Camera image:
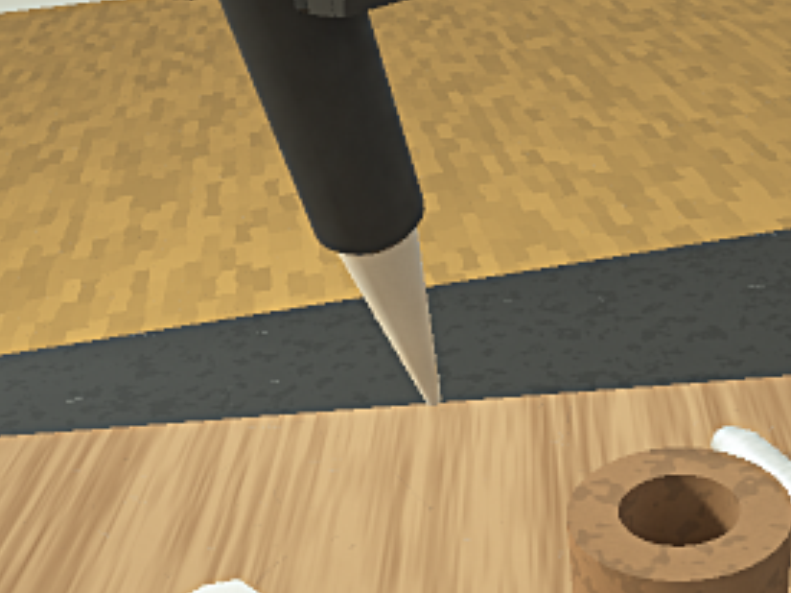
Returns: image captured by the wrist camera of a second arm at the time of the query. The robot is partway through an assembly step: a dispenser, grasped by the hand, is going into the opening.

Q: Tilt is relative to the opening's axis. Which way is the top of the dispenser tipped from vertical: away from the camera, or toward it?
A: toward
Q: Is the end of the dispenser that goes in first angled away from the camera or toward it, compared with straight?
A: away
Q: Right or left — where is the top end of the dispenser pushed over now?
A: It is pushed over to the left.
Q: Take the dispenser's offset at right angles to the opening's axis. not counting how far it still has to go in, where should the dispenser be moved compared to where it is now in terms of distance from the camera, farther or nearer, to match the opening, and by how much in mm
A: nearer, 21 mm
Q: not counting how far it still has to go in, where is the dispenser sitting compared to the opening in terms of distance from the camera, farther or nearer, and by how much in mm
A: farther, 21 mm
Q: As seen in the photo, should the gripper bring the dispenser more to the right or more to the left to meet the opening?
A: It should bring it more to the right.
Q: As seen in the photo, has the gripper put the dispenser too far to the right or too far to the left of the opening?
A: It has put it too far to the left.
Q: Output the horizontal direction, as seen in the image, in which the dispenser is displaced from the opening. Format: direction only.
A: left
